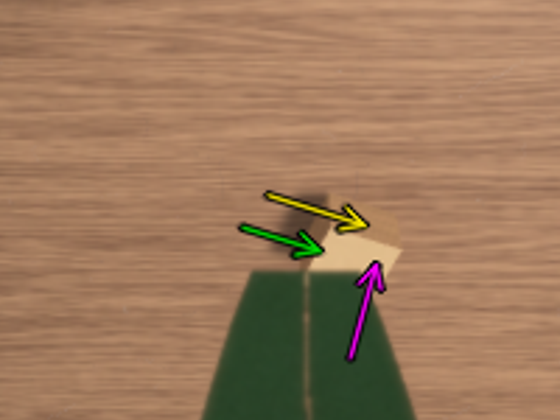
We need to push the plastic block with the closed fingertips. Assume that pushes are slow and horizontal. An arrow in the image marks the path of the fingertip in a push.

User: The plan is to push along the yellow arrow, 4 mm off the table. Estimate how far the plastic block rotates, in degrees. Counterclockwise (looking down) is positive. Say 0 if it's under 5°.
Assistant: -51
